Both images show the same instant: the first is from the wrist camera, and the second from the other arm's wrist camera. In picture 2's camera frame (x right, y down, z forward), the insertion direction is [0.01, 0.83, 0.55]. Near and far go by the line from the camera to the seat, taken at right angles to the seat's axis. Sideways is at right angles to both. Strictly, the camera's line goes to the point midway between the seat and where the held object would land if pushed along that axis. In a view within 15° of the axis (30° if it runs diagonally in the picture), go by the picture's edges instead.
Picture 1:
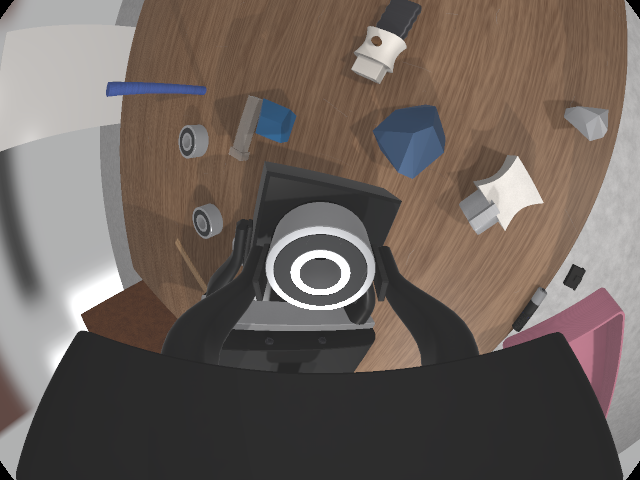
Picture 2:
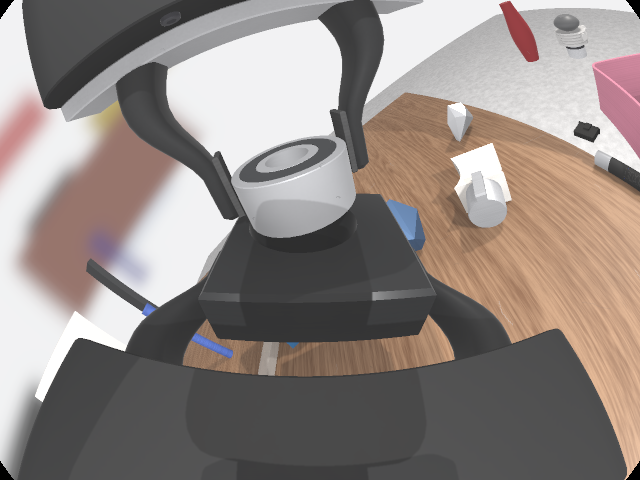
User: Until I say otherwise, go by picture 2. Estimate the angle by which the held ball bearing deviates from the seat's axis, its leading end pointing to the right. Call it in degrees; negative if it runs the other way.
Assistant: 14
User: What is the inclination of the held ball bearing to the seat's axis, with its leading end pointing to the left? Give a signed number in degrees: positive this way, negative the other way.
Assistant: -14
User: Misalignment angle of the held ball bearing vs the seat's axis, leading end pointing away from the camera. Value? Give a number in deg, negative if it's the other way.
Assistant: 5
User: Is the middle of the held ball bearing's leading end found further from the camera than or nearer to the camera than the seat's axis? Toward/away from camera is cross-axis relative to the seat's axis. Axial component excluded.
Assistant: further
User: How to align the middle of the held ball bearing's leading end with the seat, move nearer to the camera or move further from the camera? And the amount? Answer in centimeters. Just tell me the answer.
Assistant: nearer, 0.2 cm
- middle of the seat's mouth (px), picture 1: (315, 242)
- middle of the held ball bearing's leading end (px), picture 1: (320, 245)
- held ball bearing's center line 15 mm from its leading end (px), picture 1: (320, 267)
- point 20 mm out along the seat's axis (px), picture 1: (327, 267)
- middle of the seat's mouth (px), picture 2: (302, 220)
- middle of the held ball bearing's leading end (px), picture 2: (301, 201)
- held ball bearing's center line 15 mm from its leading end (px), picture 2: (289, 166)
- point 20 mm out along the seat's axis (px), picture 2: (300, 171)
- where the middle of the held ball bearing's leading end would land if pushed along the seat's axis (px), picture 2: (302, 217)
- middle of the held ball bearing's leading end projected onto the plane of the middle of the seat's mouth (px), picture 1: (316, 237)
